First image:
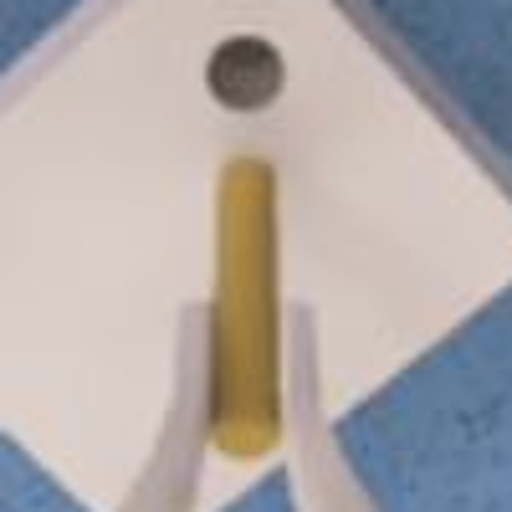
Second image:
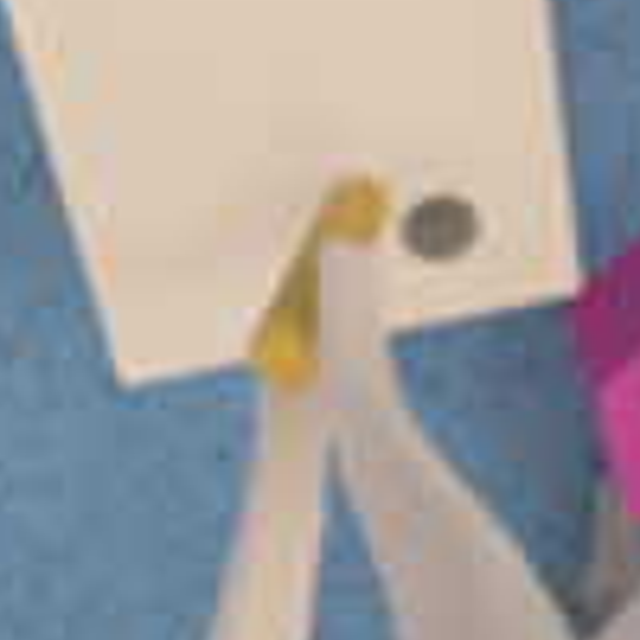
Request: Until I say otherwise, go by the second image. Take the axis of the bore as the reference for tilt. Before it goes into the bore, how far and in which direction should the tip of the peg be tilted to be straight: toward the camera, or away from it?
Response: 14.2° toward the camera

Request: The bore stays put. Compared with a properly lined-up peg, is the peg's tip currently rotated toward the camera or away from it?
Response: The tip is rotated 14.2° away from the camera.

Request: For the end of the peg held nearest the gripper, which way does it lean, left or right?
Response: left

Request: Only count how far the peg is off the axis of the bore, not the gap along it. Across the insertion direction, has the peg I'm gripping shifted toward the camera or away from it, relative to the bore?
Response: It has shifted toward the camera.

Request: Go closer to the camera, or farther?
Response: Farther.

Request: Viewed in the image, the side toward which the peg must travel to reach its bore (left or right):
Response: Right
